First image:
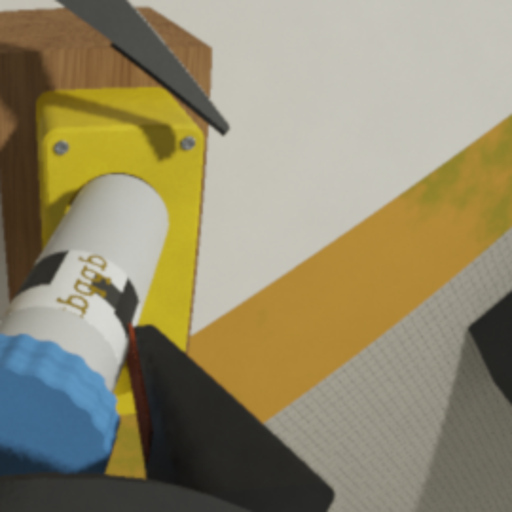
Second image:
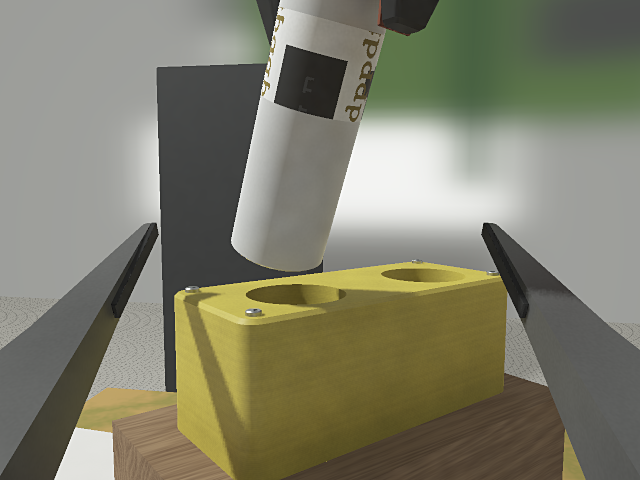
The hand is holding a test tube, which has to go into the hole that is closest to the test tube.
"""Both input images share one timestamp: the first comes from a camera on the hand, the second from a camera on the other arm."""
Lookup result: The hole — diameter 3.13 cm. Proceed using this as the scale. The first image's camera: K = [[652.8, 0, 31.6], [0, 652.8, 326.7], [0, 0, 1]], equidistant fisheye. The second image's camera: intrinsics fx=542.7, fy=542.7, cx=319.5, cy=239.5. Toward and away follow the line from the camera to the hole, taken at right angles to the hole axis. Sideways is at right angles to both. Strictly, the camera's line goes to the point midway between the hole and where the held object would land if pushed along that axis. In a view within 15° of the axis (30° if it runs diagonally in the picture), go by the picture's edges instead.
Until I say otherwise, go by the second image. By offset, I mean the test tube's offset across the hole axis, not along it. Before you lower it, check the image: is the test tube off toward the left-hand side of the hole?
Yes
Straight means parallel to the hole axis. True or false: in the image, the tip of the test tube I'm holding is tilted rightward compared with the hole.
False
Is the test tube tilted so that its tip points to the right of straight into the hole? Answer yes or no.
no
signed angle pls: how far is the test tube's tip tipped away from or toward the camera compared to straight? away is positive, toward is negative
+17°
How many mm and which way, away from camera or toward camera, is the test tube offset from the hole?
4.3 mm toward the camera.
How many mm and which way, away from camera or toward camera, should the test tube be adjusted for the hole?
4.3 mm away from the camera.
